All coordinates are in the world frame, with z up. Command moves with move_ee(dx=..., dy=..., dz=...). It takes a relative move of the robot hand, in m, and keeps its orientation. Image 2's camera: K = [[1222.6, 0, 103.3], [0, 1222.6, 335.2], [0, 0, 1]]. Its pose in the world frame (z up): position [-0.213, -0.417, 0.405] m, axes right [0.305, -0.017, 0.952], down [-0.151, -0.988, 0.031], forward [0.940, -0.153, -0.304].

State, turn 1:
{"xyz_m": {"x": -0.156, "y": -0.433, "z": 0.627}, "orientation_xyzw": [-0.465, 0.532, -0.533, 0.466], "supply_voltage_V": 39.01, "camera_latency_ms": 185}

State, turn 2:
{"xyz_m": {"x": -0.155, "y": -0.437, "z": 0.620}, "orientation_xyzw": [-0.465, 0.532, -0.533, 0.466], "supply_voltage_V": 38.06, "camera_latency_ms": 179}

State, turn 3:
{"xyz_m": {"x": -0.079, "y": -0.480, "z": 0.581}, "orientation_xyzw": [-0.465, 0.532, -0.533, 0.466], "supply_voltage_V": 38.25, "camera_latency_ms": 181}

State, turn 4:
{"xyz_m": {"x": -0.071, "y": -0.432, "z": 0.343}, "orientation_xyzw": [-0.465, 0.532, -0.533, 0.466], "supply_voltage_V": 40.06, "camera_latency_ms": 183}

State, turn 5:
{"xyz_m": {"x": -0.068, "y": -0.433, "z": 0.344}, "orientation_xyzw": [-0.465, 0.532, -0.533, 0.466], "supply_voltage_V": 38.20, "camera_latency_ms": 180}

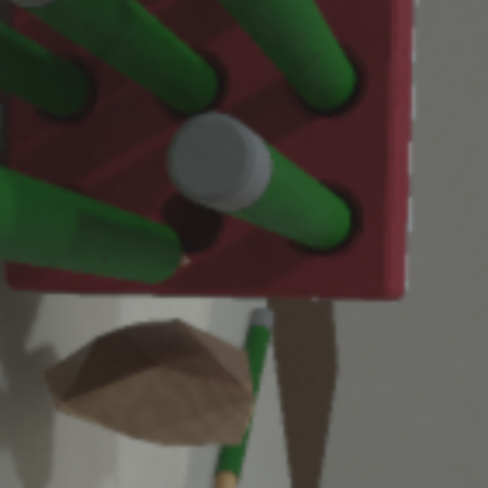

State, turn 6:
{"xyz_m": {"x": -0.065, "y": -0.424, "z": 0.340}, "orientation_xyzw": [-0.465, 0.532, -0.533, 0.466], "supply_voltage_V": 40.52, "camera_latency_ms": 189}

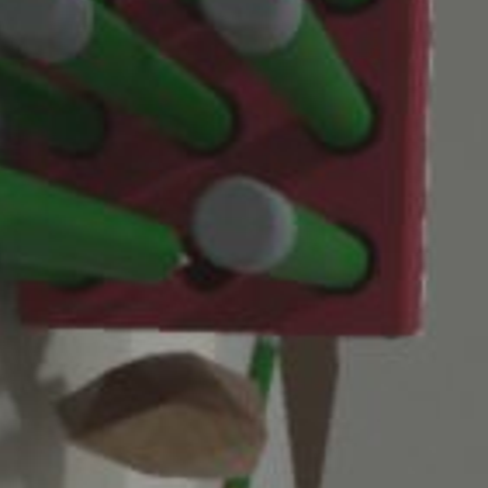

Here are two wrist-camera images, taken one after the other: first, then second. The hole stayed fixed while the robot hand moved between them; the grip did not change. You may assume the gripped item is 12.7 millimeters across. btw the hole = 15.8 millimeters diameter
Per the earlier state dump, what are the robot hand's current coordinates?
{"x": -0.065, "y": -0.424, "z": 0.340}
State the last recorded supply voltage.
40.52 V
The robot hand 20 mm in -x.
move_ee(dx=-0.020, dy=0.000, dz=0.000)
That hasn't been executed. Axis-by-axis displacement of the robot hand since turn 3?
{"x": 0.014, "y": 0.056, "z": -0.241}
